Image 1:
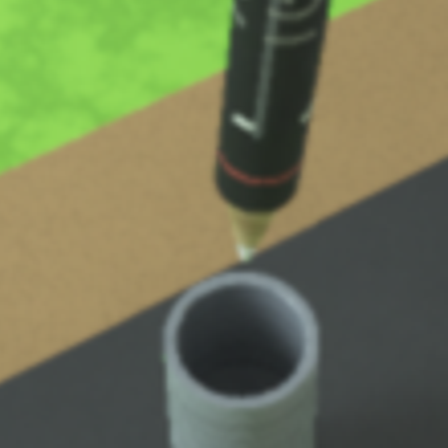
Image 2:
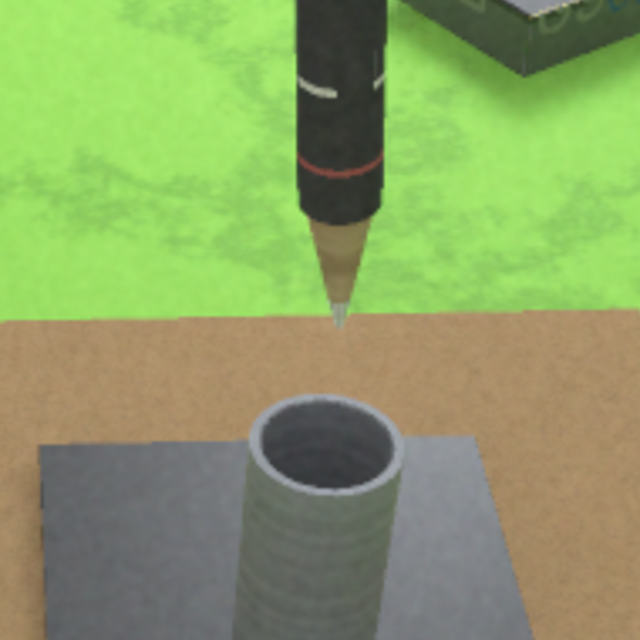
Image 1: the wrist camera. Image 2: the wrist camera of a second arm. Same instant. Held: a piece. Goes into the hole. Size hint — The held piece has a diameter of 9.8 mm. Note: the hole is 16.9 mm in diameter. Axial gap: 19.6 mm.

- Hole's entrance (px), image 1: (241, 338)
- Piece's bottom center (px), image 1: (245, 257)
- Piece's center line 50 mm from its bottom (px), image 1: (279, 17)
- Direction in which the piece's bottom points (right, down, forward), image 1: [-0.07, 0.57, 0.82]
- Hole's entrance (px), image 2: (326, 443)
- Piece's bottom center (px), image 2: (339, 325)
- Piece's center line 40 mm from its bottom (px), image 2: (340, 42)
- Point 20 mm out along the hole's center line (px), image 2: (341, 320)
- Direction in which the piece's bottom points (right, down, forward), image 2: [0.10, 0.73, 0.68]
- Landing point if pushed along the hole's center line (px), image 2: (324, 446)
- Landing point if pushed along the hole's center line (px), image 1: (246, 338)
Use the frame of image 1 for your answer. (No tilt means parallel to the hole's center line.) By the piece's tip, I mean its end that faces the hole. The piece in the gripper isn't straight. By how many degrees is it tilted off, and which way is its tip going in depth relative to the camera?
4°, tip away from the camera
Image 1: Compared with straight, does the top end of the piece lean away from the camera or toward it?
toward
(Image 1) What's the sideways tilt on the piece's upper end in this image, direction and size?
Right, 4°
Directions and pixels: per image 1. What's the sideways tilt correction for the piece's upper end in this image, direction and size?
Left, 4°
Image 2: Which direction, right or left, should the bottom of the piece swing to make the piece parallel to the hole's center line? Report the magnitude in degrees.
Left, 5°
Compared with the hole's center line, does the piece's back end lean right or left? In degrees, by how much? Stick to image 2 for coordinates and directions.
Left, 5°
